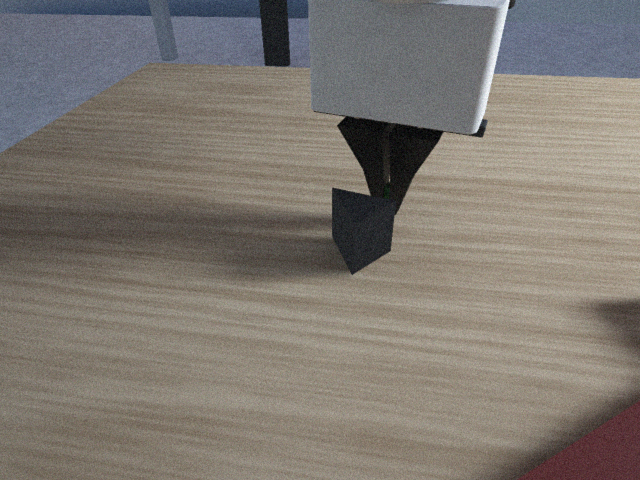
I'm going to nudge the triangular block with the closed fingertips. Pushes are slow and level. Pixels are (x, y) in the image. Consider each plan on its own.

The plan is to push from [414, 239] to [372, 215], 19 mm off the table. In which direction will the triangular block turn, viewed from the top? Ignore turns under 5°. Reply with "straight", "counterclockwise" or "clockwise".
counterclockwise

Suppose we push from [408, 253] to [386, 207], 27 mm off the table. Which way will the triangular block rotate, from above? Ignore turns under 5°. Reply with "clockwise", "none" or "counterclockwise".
counterclockwise
